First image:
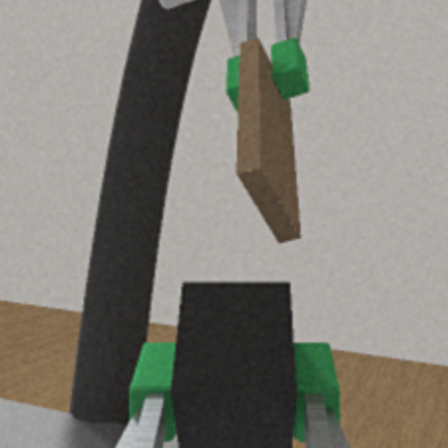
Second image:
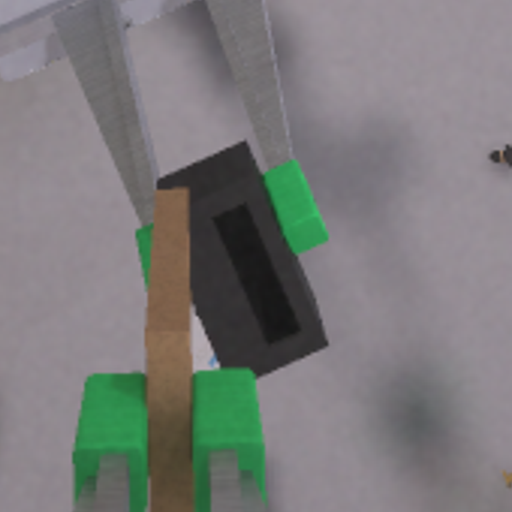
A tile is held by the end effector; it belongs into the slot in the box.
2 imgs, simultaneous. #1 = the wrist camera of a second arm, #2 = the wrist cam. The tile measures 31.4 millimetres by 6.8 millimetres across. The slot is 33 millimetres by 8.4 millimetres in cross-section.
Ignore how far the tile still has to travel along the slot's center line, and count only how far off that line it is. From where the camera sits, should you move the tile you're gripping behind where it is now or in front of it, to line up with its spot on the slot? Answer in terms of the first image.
Behind

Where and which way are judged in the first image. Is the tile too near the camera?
Yes

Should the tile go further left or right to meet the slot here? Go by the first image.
left

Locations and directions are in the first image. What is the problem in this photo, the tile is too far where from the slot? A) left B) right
B
